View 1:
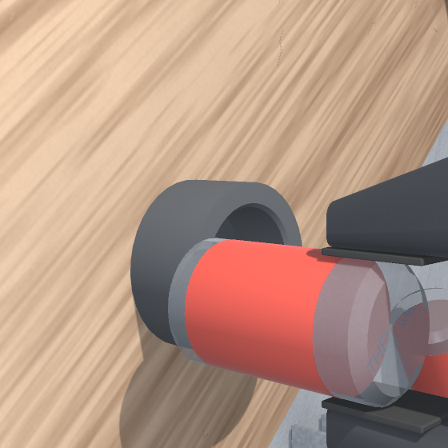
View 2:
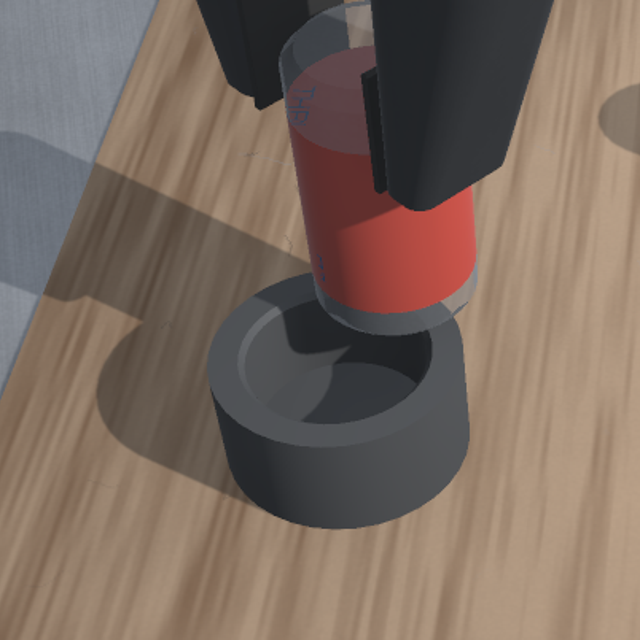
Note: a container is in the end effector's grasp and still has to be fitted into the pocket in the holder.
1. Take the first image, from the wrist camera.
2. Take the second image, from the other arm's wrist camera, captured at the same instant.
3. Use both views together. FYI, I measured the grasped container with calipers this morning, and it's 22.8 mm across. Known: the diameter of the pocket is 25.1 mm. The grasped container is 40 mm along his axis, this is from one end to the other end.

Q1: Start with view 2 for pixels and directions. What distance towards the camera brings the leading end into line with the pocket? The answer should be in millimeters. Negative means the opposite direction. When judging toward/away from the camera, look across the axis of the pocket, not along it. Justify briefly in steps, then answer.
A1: View 2: leading end at (397, 289), pocket at (335, 354)
View 1: leading end at (203, 298), pocket at (251, 270)
Let g be the gap along the axis, d the offset away from view 2's camera, and s the offset to the right in view 2
s ≈ 9.8 mm
In view 2 it looks 7.6 mm out along the axis: 0.73 g + 0.68 d - 0.02 s = 7.6
In view 1 it looks -8.2 mm out along the axis: 0.79 g - 0.25 d - 0.57 s = -8.2
Solving: g = 0.2 mm, d = 11.2 mm
Final answer: 11.2
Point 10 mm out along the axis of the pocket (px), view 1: (292, 275)
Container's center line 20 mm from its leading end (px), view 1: (291, 314)
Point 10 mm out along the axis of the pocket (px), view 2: (326, 299)
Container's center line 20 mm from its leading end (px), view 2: (384, 175)
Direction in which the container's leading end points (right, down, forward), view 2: [0.02, 0.62, 0.79]
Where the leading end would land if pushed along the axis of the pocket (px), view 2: (397, 290)
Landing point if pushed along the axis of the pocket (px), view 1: (202, 298)
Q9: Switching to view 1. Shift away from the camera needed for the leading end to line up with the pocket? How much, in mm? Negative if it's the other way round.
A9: 13.3
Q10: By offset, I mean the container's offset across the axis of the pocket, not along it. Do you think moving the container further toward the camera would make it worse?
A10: Yes
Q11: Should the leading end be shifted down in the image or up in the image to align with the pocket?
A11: Up
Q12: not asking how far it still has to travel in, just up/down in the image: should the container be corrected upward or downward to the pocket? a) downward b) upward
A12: b
